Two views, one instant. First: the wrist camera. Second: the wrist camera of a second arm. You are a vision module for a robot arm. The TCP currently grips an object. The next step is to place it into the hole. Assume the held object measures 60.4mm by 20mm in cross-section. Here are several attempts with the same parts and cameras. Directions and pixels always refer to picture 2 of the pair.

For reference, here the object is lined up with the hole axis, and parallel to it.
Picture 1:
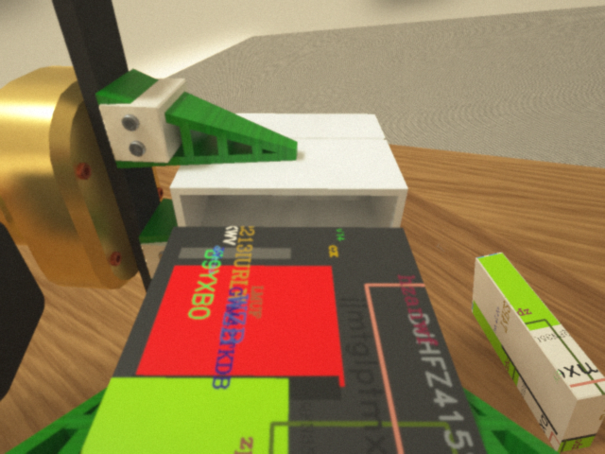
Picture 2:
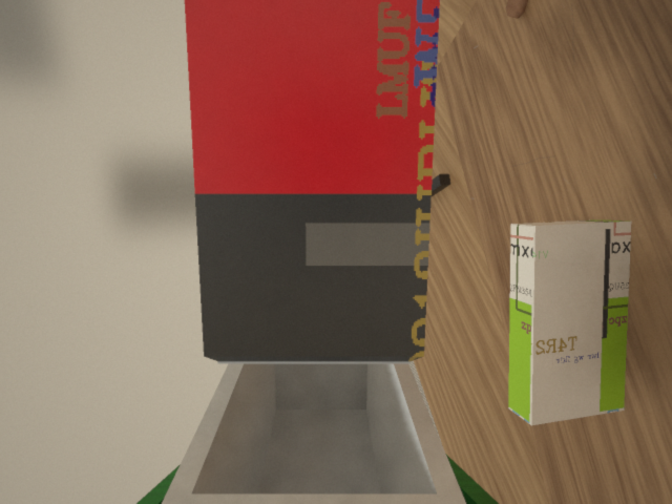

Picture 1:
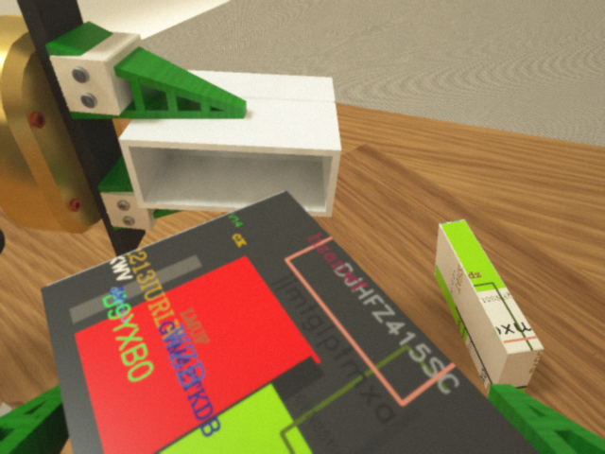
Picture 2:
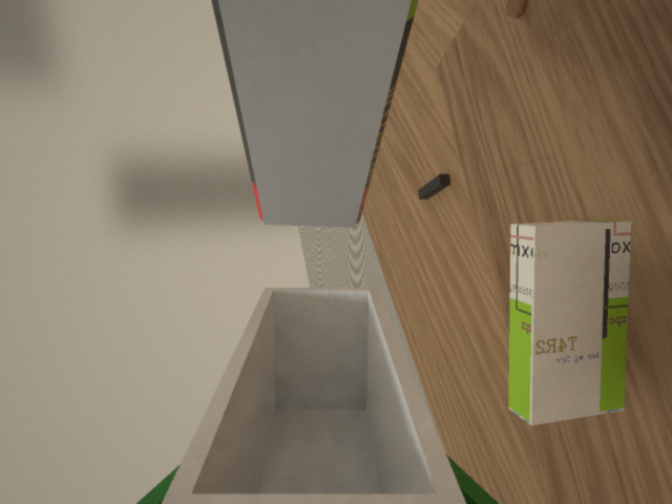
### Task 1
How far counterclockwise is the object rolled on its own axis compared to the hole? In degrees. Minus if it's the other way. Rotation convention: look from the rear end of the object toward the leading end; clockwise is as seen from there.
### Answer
2

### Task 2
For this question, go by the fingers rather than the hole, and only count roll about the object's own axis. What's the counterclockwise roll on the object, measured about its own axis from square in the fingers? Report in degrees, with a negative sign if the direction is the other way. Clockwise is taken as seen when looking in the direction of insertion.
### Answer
-1

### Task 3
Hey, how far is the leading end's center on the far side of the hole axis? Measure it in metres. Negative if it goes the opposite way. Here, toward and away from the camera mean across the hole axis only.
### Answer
-0.0074

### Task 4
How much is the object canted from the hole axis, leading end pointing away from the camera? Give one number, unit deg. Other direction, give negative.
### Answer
-34

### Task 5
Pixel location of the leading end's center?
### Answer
[311, 129]

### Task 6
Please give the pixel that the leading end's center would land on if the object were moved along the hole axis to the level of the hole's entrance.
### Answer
[313, 368]

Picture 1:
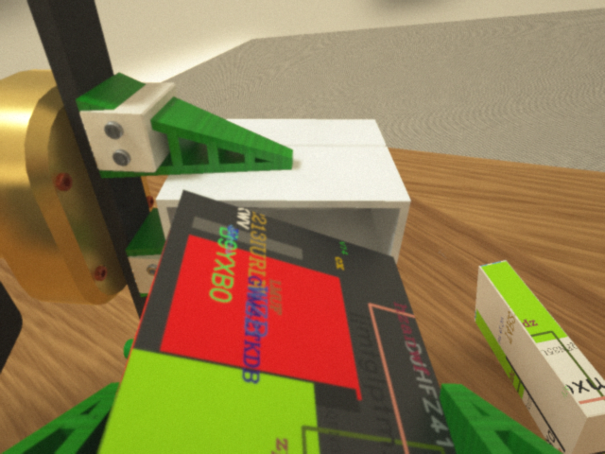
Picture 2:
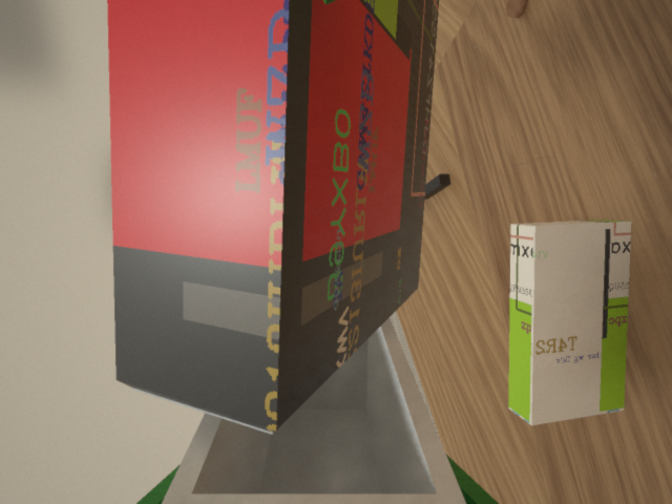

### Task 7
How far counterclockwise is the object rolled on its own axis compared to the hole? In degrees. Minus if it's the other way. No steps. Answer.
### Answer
-24

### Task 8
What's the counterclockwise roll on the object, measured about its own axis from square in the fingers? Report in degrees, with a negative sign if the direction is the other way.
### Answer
-24

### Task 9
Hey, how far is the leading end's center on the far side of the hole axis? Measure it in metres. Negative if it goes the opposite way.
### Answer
-0.0004

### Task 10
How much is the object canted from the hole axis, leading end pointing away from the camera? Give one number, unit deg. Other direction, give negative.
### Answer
-3

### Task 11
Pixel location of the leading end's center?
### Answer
[317, 325]

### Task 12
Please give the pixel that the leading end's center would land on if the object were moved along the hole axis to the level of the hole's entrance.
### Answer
[317, 348]

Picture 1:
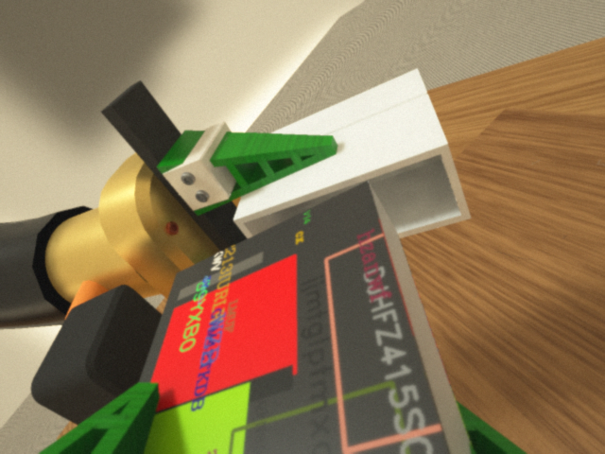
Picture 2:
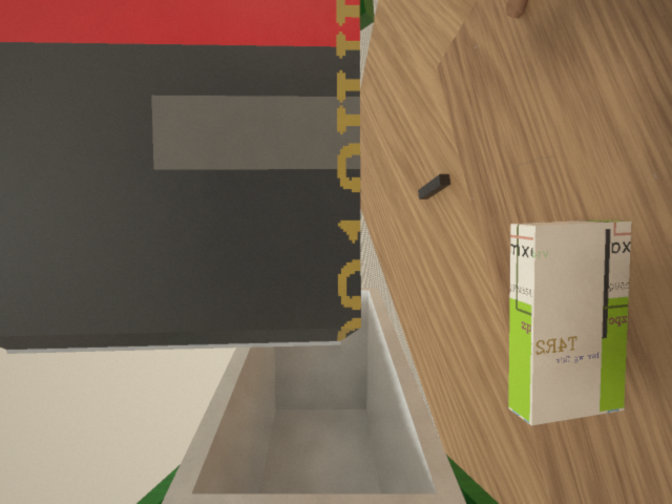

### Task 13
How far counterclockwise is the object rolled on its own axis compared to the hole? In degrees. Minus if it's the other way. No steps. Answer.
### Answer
3

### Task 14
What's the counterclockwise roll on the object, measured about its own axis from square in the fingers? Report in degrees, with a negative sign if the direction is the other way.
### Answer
31

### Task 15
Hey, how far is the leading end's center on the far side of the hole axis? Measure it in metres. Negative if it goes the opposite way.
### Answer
-0.0146

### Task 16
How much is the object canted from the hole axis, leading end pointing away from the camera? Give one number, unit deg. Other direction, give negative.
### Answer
-7

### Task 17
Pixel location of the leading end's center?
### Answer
[245, 274]

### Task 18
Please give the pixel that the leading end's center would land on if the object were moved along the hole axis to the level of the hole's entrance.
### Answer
[249, 398]
